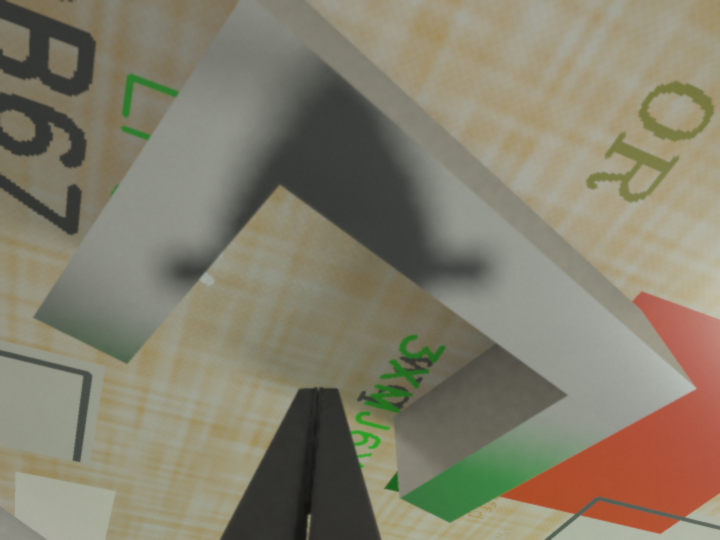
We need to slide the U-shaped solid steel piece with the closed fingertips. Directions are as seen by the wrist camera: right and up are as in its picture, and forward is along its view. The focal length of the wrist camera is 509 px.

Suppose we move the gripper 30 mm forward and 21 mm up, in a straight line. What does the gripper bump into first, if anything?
The table

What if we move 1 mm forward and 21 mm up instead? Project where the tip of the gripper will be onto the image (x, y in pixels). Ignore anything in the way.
(319, 305)

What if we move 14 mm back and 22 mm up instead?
(313, 307)

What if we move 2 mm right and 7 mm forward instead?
(329, 386)

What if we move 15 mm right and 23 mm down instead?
(380, 489)
